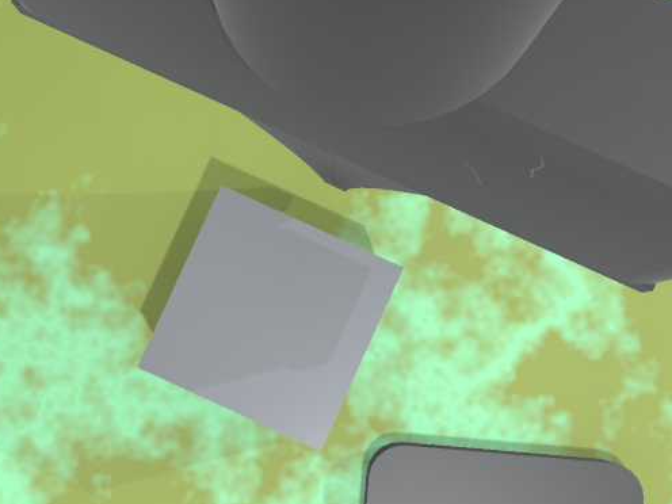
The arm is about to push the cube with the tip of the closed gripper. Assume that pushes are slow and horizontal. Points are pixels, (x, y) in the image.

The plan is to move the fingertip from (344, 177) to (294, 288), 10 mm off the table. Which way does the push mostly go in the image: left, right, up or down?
down

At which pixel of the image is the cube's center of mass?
(274, 321)

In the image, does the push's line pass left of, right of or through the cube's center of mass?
Through it

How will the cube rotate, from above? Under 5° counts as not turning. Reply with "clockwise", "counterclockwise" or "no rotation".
no rotation
